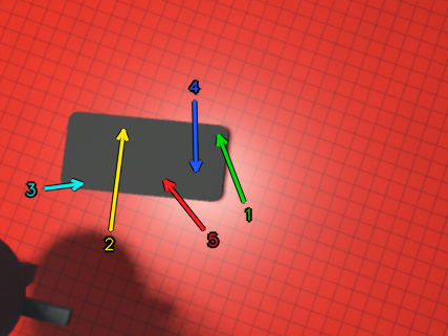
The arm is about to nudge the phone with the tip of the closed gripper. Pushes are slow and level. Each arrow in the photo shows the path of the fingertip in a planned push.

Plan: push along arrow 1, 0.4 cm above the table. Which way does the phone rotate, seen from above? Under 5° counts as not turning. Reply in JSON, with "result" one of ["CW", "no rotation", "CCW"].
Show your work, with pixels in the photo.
The push goes from (243, 201) to (218, 136).
In the photo, it goes mostly up.
The center of mass is at (145, 156).
The push's line passes right of the center of mass.
Pushing up, right of the center of mass, turns it counterclockwise.
Answer: {"result": "CCW"}
